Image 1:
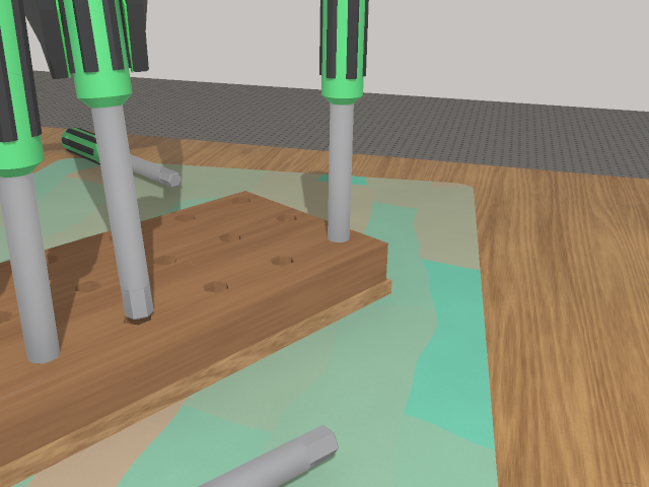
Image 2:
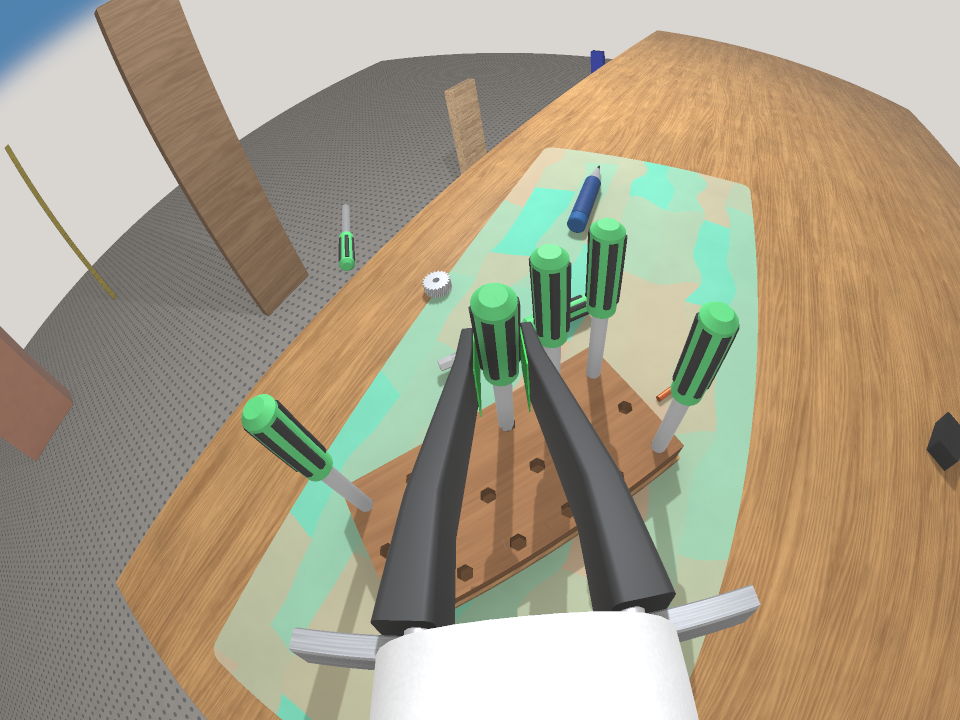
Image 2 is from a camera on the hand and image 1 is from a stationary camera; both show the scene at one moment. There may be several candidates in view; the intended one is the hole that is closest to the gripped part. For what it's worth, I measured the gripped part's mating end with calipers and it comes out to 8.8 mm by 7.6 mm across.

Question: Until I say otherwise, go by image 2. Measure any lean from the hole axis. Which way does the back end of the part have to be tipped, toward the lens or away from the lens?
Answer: Away from the lens
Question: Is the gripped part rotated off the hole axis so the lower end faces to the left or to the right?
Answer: left
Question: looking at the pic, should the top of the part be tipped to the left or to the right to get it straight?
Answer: left
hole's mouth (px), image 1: (137, 317)
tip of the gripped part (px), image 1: (139, 315)
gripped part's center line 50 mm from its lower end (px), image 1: (115, 158)
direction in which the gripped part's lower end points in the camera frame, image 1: [0.07, 0.95, 0.29]
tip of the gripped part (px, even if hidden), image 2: (506, 424)
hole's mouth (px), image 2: (507, 424)
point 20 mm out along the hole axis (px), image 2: (504, 407)
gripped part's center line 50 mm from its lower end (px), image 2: (502, 388)
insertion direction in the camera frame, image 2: [0.15, 0.59, 0.80]
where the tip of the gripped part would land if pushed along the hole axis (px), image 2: (506, 425)
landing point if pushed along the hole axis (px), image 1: (140, 316)
